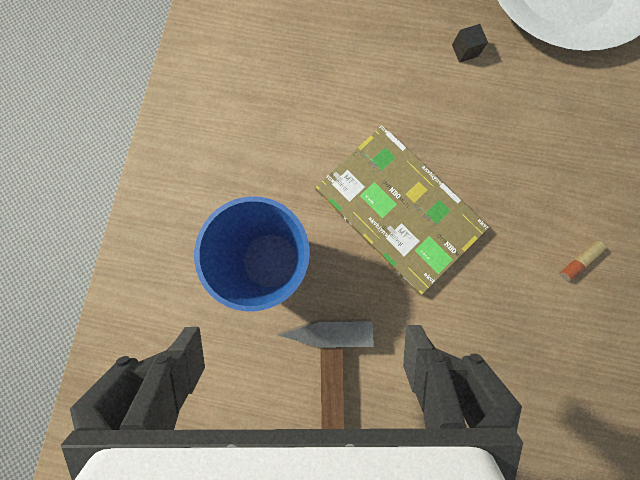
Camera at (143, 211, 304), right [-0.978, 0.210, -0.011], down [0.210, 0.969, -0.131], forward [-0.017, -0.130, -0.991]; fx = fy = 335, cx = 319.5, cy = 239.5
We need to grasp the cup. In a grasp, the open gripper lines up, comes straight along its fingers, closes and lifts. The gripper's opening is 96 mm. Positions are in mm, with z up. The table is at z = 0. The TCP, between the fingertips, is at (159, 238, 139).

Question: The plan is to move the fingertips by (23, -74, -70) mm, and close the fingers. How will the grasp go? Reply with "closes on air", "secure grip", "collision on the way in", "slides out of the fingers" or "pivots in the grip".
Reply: secure grip

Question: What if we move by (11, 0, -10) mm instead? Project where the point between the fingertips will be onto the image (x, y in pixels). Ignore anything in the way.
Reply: (283, 347)

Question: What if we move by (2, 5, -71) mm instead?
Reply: (307, 336)

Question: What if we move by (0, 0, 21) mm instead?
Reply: (300, 356)

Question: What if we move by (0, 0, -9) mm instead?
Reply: (304, 343)

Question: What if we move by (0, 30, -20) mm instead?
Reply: (317, 397)

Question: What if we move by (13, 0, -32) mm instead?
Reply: (284, 341)

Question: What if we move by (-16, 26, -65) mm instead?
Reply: (340, 362)

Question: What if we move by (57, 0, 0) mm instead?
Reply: (186, 372)
